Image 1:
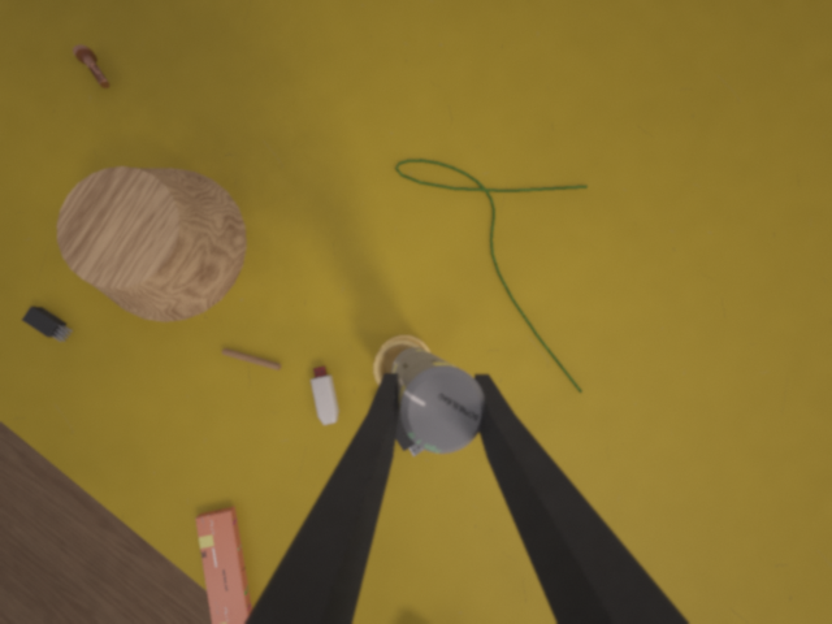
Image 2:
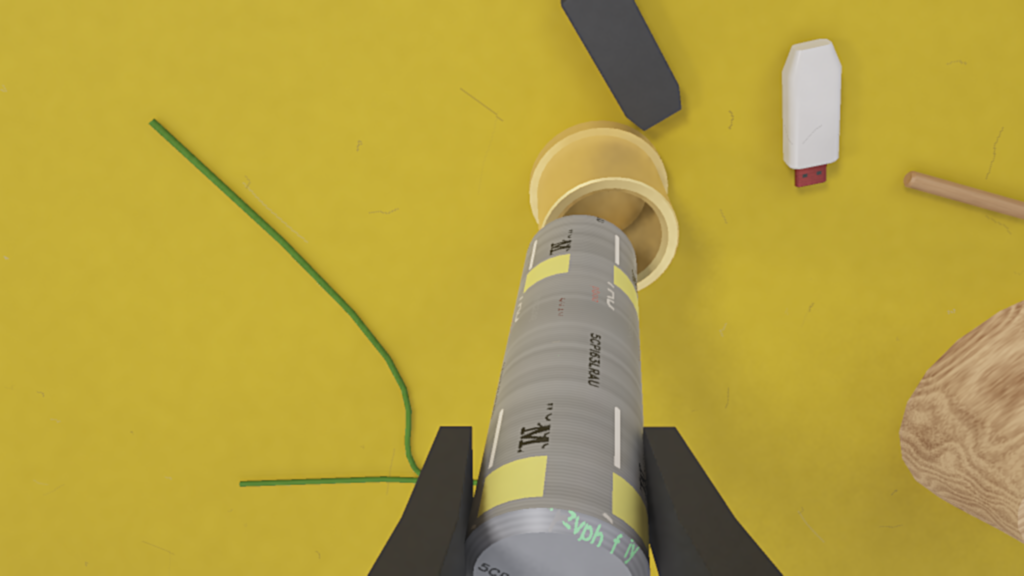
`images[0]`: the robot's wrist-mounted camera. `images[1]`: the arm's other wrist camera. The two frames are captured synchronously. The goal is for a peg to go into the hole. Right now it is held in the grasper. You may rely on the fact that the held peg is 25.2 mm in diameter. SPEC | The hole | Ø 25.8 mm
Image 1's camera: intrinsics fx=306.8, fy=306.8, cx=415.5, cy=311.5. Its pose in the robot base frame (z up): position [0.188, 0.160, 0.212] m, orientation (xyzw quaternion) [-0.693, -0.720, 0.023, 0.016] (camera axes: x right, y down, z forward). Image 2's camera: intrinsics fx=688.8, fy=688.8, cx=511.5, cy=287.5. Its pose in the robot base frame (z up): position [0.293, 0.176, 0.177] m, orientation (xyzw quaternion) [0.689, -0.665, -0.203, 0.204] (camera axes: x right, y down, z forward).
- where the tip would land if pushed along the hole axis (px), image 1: (414, 368)
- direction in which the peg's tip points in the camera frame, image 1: [-0.11, 0.05, 0.99]
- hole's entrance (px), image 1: (402, 368)
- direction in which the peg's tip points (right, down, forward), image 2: [0.13, -0.54, 0.83]
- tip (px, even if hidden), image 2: (580, 259)
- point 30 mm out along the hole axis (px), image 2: (624, 314)
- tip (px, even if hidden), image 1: (414, 370)
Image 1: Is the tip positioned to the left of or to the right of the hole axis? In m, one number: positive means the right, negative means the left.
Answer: 0.0073
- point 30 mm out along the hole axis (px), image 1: (398, 376)
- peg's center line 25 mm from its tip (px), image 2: (575, 322)
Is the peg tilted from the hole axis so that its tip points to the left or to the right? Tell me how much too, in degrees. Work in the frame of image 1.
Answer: 7° left
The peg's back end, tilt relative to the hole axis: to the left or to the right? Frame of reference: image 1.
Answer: right
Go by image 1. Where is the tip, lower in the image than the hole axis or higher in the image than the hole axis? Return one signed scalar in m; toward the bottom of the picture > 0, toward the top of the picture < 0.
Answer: -0.0002
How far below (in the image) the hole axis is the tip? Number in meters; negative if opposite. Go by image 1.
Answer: -0.0002
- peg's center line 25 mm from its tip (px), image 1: (420, 377)
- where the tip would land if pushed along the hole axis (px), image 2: (578, 243)
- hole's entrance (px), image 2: (608, 242)
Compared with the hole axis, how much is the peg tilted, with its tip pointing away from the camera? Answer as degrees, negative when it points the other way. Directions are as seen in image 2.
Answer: 2
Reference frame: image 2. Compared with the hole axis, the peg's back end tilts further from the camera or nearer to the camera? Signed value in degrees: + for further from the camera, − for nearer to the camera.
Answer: -2
